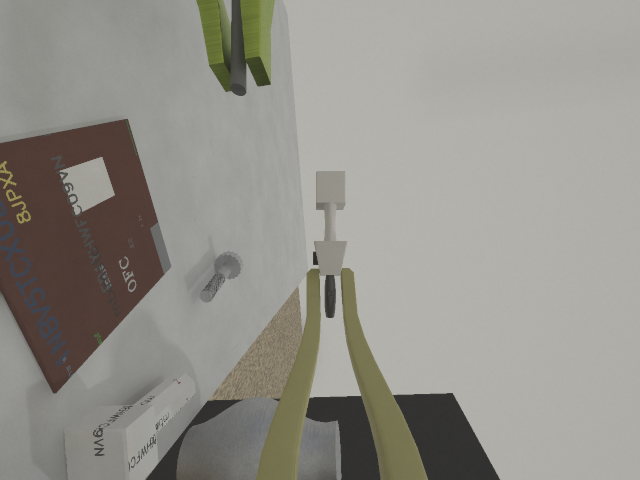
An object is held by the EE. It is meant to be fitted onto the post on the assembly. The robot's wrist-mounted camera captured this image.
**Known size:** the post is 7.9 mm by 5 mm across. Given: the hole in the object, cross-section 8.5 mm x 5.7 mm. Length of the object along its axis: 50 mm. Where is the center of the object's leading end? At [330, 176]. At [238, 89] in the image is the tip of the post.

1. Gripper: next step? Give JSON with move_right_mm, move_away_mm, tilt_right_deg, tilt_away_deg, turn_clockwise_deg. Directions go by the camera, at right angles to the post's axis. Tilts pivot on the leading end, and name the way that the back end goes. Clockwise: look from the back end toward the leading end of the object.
{"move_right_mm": -31.8, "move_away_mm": -10.6, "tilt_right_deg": 1, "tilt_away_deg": -3, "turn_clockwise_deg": -6}
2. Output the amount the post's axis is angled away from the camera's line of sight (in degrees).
59 deg
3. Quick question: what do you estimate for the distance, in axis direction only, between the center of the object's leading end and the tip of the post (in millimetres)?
26.5 mm
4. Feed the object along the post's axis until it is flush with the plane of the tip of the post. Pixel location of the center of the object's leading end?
[328, 108]
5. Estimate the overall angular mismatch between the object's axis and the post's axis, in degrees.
3 deg
